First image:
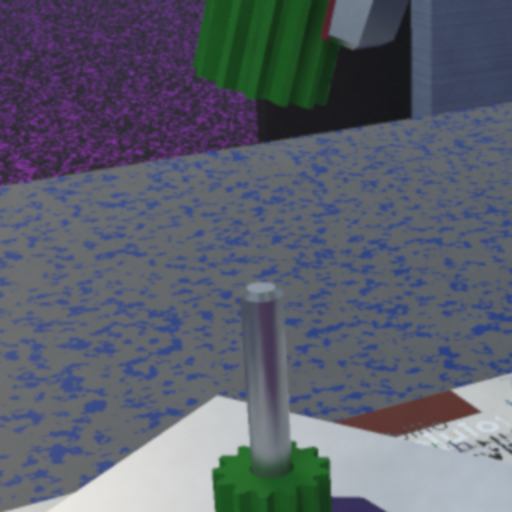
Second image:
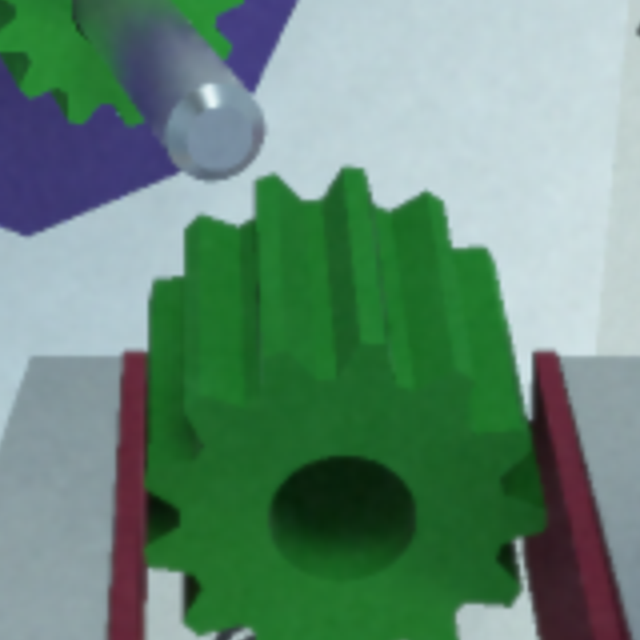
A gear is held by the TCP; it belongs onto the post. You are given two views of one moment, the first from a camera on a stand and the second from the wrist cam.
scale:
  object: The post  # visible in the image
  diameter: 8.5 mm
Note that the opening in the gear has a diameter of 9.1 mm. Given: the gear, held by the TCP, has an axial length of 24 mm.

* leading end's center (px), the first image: (260, 84)
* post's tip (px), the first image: (260, 287)
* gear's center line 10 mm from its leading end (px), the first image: (272, 31)
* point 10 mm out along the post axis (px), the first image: (258, 239)
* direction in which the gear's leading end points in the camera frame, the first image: [-0.29, 0.88, 0.38]
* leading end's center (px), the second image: (326, 327)
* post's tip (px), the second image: (220, 138)
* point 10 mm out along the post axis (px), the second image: (250, 177)
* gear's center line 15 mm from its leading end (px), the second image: (336, 444)
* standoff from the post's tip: 40.8 mm
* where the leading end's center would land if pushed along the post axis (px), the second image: (191, 141)
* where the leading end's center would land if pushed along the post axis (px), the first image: (272, 289)

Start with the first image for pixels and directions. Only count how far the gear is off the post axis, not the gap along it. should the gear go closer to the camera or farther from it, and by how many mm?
farther from the camera, 1.2 mm

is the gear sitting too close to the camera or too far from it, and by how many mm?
too close to the camera, 1.2 mm
